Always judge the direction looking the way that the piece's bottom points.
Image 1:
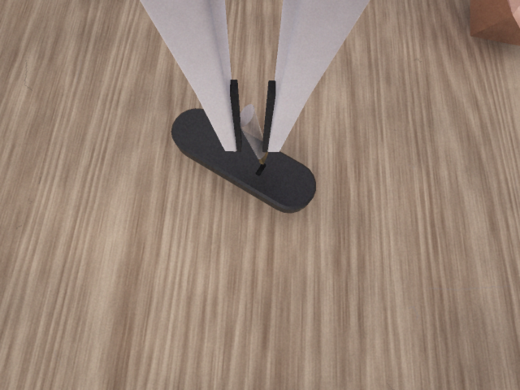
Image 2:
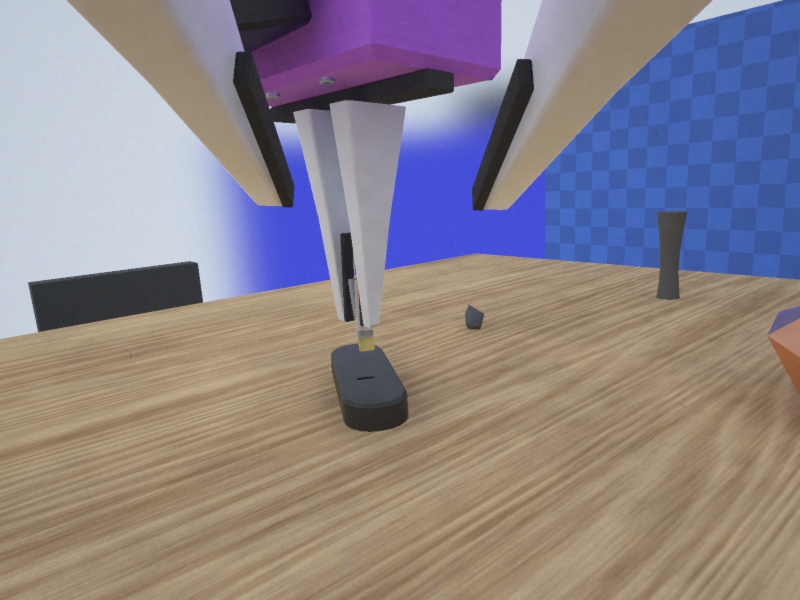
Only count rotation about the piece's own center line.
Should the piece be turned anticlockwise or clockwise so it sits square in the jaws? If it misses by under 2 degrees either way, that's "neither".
anticlockwise
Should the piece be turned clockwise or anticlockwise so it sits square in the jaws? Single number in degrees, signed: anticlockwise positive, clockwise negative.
20
